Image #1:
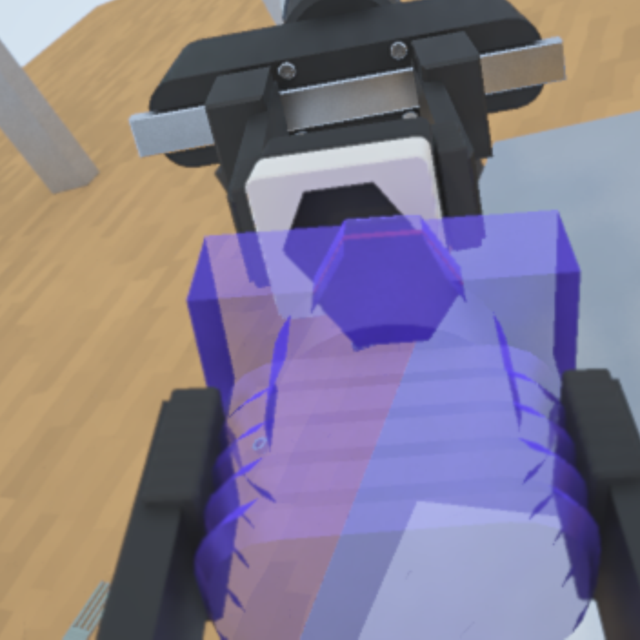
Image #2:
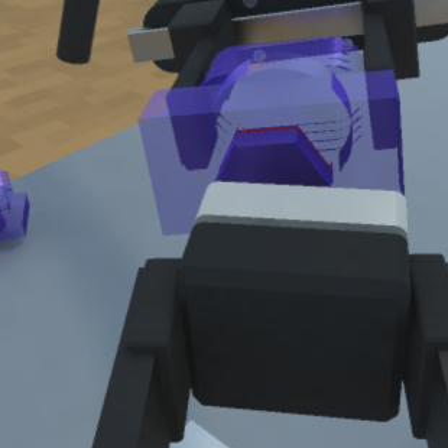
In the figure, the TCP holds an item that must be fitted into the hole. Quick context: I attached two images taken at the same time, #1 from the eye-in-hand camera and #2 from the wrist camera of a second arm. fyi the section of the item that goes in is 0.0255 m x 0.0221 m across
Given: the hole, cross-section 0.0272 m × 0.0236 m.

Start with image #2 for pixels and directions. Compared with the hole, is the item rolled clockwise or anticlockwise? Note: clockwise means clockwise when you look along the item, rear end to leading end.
Clockwise
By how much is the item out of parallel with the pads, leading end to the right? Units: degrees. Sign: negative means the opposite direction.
0
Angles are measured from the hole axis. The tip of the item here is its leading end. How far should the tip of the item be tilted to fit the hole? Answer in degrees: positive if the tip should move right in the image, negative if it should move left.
-2°
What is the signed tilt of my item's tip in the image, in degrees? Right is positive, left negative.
2°
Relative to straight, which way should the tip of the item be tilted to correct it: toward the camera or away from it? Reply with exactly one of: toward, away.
away
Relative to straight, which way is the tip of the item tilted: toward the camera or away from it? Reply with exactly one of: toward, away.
toward
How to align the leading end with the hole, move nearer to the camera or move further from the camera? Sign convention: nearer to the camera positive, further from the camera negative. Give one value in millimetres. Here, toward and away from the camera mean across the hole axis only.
0
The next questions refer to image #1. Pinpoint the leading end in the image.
x=387, y=268
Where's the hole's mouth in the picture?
x=350, y=241
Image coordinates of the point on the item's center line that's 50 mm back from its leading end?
x=396, y=496
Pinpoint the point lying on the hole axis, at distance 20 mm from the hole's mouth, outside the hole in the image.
x=338, y=293
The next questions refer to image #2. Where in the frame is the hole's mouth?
x=305, y=253
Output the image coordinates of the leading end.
x=271, y=190
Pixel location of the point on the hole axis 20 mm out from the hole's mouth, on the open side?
x=314, y=190
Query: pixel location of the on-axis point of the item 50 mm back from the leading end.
x=285, y=99
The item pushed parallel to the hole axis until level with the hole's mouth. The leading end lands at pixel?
x=259, y=243
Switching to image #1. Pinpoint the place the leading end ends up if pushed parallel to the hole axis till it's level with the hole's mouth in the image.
x=391, y=227
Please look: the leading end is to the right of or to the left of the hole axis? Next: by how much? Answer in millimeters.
Right, 8 mm
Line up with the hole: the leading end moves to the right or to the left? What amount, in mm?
Left, 8 mm
